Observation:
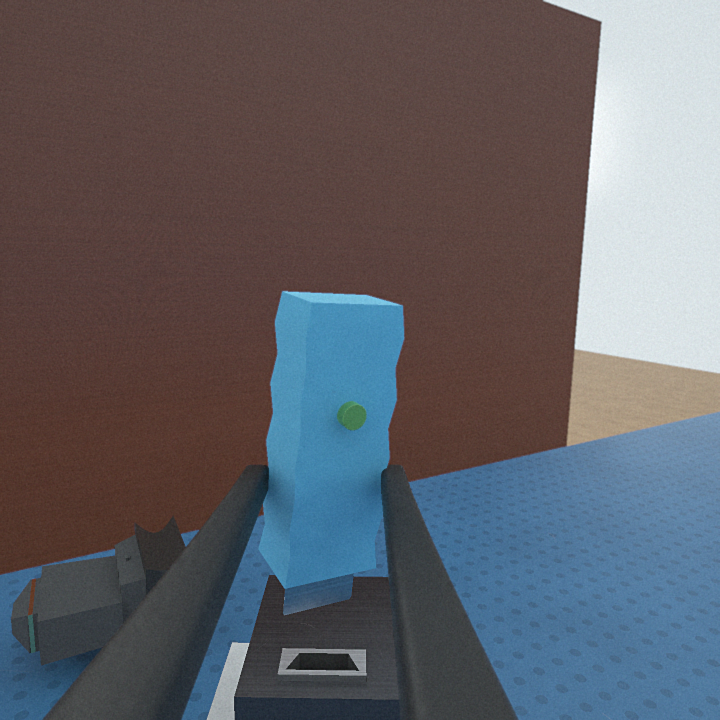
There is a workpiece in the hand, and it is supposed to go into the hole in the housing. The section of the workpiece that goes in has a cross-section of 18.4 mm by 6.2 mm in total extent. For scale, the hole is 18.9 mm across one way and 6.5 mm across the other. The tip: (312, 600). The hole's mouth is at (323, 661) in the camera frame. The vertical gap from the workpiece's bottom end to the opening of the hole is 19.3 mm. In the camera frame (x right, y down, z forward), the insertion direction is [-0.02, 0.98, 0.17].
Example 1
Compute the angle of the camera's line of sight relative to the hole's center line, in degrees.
53 degrees

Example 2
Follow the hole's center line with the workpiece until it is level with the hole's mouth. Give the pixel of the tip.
(312, 669)

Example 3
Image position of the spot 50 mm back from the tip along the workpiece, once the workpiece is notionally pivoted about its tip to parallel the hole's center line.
(313, 405)

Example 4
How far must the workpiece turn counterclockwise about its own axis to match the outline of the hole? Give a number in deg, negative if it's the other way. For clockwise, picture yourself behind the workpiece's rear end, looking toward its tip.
-29

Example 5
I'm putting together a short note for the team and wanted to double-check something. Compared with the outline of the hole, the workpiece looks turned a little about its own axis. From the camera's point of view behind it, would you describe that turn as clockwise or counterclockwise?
Counterclockwise

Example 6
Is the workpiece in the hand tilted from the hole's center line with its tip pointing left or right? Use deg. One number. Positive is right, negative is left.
-5

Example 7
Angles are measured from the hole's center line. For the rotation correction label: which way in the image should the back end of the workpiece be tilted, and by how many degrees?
Left, 5°

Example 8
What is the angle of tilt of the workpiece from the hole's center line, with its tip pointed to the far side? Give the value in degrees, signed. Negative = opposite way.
3

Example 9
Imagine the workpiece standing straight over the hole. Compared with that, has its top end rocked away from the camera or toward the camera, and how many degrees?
Toward the camera, 3 degrees.

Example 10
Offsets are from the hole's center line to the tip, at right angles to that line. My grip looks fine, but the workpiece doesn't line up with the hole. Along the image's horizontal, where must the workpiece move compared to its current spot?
To the right of it.

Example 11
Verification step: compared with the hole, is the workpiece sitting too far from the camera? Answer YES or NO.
NO

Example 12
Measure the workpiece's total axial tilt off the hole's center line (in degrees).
5 degrees

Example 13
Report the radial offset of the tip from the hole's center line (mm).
3.9 mm
